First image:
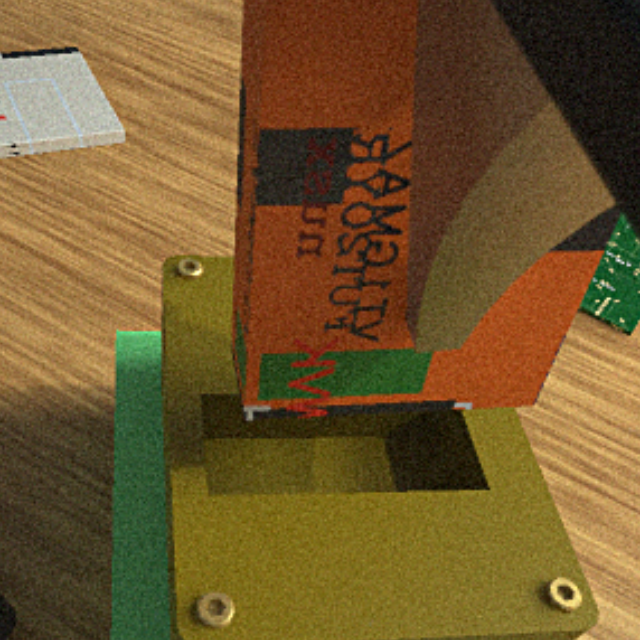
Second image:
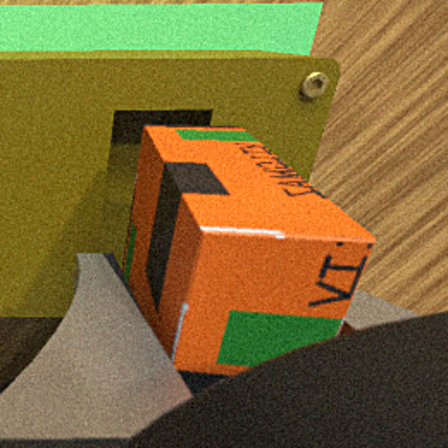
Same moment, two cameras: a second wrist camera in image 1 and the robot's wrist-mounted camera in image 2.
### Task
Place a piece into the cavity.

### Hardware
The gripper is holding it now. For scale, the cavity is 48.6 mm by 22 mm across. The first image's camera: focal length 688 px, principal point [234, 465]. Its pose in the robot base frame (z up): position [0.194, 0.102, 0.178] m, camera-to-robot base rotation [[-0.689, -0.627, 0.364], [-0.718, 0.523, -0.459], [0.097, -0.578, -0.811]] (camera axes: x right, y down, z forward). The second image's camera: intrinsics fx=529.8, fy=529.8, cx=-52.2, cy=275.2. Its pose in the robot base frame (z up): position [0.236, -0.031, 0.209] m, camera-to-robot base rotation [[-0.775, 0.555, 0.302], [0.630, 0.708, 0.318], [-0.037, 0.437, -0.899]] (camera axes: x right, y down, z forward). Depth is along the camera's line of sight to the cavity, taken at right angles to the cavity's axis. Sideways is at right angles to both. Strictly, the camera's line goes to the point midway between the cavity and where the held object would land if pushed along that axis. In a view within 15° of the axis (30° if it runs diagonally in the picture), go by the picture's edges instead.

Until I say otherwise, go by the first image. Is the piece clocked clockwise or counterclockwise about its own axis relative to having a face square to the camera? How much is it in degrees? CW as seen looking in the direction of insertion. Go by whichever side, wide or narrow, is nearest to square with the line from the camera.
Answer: counterclockwise, 22.2°

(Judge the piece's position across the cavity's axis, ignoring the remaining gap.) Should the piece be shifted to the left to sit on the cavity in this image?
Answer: Yes

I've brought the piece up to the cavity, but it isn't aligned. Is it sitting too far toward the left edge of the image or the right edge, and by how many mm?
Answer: The right edge, 1.7 mm

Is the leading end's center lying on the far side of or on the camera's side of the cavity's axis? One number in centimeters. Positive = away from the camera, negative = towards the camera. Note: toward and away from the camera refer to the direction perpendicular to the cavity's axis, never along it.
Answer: 0.09

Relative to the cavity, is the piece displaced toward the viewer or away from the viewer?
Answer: Away from the viewer

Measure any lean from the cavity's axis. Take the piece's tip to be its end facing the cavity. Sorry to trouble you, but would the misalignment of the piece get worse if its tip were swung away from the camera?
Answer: No

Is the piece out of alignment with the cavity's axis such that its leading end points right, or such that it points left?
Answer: right

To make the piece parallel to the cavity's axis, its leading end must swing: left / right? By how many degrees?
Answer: left, 6.5°

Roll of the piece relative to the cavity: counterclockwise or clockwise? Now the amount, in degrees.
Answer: counterclockwise, 0.5°
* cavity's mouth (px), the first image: [341, 440]
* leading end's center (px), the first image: [376, 377]
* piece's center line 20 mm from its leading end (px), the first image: [402, 261]
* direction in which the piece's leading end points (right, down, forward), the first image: [-0.03, 0.70, 0.72]
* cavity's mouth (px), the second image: [146, 212]
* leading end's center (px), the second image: [170, 228]
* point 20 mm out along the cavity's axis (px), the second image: [175, 243]
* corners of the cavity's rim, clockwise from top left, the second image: [114, 109], [213, 109], [174, 299], [90, 298]
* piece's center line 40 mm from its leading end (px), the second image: [215, 333]
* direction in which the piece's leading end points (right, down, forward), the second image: [0.19, -0.47, 0.86]
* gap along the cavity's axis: 1.64 cm
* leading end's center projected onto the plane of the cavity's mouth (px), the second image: [147, 204]
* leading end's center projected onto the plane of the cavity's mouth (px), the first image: [352, 440]
